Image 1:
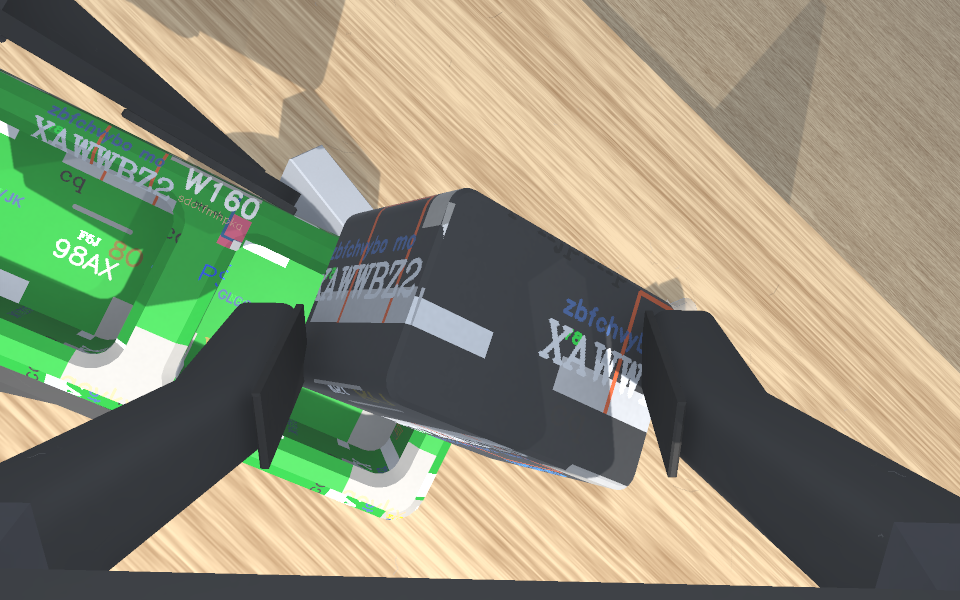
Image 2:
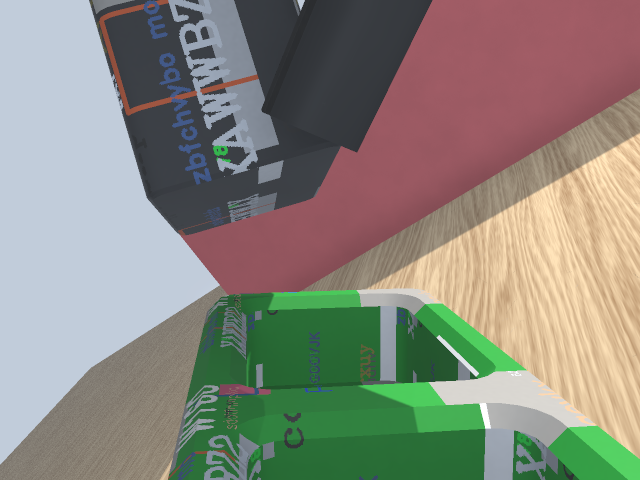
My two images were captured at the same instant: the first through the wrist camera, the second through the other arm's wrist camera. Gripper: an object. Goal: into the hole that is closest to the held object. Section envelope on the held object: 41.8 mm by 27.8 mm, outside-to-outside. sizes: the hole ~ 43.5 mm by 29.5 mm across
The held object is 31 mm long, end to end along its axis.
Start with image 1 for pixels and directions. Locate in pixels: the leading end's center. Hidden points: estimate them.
(429, 341)
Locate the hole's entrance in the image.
(319, 365)
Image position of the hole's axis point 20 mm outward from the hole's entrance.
(325, 390)
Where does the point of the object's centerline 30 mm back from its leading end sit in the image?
(545, 347)
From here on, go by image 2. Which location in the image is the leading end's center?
(248, 198)
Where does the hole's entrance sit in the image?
(343, 329)
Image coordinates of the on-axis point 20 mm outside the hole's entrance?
(342, 198)
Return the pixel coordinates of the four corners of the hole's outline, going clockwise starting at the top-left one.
(245, 300), (404, 294), (488, 373), (246, 384)
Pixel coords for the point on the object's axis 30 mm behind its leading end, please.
(197, 28)
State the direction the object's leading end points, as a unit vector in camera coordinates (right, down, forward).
[0.30, 0.95, -0.09]
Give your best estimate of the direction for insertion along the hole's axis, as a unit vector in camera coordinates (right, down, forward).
[0.01, 0.99, 0.14]
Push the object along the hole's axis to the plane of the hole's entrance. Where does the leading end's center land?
(251, 313)
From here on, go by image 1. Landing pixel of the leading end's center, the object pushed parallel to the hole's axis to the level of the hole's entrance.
(410, 323)
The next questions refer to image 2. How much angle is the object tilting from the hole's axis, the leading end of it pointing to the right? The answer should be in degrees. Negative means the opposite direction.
16
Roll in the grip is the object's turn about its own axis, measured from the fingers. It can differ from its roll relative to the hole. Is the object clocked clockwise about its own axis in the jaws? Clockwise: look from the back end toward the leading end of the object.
Yes
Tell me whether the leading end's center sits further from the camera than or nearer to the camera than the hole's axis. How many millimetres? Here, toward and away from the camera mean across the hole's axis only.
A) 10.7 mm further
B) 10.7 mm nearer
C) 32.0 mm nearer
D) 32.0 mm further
A
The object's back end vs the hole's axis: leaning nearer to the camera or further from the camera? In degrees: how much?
Further, 14°
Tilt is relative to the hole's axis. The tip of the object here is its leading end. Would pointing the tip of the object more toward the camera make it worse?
Yes
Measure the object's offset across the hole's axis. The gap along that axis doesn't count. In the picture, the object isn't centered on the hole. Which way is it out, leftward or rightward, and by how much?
Leftward, 14.6 mm
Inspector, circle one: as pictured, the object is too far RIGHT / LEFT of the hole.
Left
